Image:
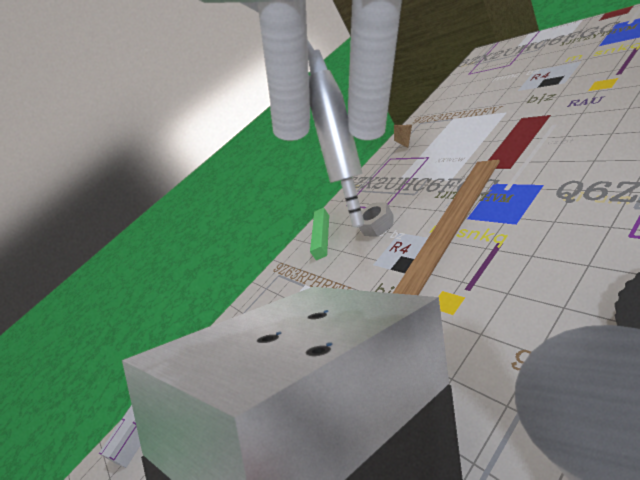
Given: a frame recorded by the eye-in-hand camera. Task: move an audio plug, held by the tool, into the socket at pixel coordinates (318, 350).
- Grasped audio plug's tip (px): [358, 226]
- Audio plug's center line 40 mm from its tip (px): [322, 85]
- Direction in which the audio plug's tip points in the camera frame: [0.26, 0.96, 0.10]
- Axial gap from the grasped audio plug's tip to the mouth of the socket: 35.0 mm
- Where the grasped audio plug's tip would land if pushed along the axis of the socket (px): [375, 344]
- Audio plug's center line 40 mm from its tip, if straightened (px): [338, 81]
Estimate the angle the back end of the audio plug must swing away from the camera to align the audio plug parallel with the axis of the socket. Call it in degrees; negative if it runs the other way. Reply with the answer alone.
-1
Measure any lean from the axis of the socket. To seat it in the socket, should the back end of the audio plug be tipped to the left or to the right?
right
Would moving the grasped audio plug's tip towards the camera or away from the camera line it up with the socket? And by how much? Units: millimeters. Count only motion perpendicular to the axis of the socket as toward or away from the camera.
Away, 0.9 mm
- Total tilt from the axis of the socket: 6°
